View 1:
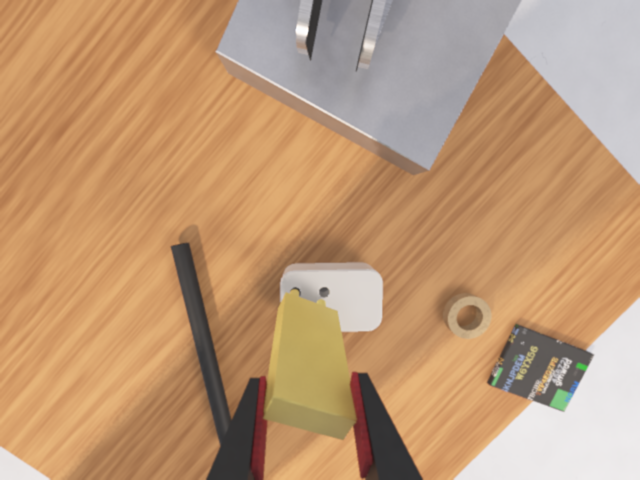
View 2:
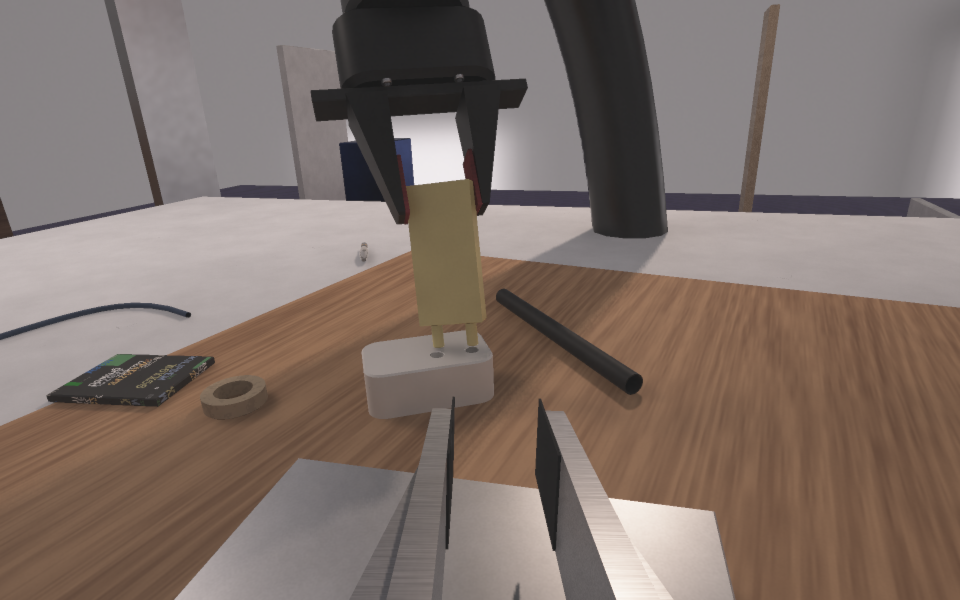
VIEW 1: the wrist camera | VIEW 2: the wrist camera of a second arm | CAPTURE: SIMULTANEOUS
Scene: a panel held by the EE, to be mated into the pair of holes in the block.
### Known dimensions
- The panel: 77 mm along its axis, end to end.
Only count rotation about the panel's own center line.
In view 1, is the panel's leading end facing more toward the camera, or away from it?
away
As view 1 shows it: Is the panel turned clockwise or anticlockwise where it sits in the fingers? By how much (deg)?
24° clockwise
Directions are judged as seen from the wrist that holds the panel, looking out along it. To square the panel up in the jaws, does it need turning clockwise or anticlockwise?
anticlockwise
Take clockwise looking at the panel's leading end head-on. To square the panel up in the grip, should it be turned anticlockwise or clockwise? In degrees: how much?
24° clockwise
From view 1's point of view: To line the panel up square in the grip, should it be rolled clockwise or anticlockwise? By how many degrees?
24° anticlockwise
